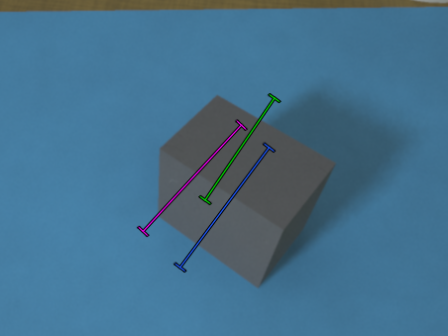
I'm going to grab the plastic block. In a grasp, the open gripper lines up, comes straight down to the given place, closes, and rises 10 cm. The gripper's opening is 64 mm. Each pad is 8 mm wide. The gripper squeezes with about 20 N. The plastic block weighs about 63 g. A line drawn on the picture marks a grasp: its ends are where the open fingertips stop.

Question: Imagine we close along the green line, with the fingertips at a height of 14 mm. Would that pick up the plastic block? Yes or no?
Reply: No
